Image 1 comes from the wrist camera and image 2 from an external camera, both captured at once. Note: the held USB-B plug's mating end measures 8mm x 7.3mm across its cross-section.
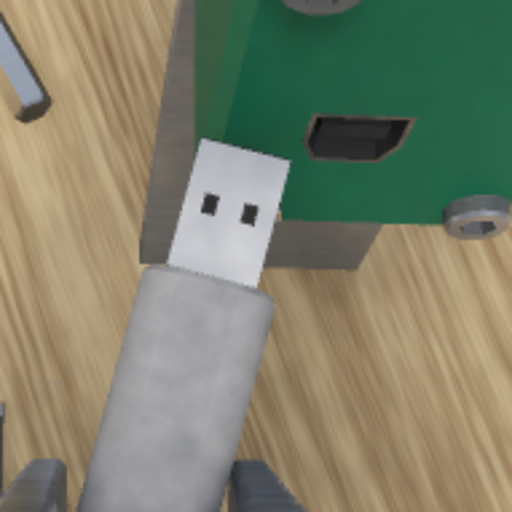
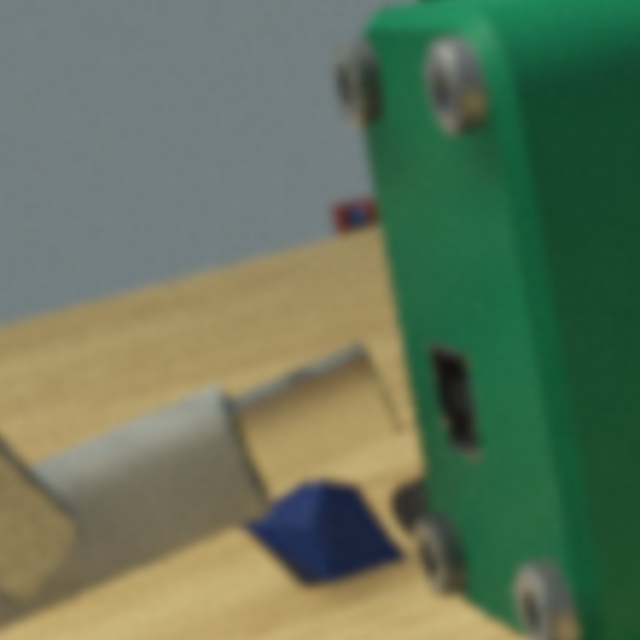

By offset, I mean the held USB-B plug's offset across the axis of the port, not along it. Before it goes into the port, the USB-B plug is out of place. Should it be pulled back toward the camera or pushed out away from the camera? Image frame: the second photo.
Pulled back

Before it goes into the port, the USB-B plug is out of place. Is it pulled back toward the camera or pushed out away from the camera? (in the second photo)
Pushed out

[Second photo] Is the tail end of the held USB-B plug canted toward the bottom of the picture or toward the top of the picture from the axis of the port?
down

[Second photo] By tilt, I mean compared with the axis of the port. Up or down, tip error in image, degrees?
Up 11°

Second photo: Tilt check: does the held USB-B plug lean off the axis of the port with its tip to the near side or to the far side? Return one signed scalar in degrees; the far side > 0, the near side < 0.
-17

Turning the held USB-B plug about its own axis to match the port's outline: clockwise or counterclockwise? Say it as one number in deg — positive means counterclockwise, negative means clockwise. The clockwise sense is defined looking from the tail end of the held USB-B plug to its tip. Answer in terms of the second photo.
-4
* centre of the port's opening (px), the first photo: (354,139)
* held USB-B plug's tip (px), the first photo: (244,158)
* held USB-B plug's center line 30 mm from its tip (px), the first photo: (157,479)
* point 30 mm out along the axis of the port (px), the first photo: (368,456)
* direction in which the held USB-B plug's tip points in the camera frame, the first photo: [0.26, -0.96, 0.05]
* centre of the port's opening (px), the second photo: (455,400)
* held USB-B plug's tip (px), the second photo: (383,386)
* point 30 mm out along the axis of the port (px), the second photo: (84,485)
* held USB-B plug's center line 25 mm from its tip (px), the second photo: (100,511)
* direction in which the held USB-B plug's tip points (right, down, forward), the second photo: [0.91, -0.40, -0.06]
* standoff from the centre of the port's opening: 2.6 mm
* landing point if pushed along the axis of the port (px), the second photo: (413,380)
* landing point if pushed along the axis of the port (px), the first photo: (244,132)

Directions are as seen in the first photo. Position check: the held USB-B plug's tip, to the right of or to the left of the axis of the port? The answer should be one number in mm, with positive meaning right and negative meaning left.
-9.9

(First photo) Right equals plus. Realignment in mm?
9.9 mm
